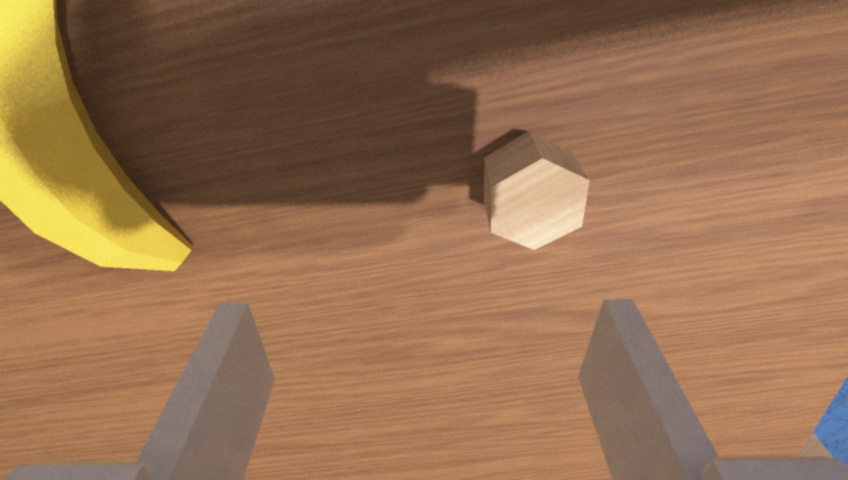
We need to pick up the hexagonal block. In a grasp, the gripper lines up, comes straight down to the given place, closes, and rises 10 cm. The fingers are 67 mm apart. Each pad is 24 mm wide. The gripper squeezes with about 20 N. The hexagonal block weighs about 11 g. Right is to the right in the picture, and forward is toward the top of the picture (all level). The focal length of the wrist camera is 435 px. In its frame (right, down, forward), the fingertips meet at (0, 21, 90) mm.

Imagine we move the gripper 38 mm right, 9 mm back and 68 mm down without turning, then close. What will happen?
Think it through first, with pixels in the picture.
Open fingertips: (438, 202) and (633, 200)
Their height above the table: 18 mm
Way in: clear.
The fingers overlap it by 4 mm from their tips.
Width at the pads: 32 mm
Once gripped, the pads press on it head-on.
Weight: about 11 g
Center of mass: (531, 191), 0 mm horizontally from the middle of where it's gripped
The pads can hold that.
Answer: It's held firmly, and lifts cleanly.

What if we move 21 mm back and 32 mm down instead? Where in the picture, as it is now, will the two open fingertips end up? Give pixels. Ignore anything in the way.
(311, 302) and (539, 300)

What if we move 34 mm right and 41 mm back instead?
(428, 444) and (682, 442)

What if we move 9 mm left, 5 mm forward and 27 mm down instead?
(254, 243) and (522, 241)

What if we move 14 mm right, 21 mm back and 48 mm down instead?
(363, 267) and (571, 265)

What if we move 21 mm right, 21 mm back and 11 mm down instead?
(375, 361) and (637, 359)

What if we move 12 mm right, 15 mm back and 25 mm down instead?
(347, 303) and (592, 301)
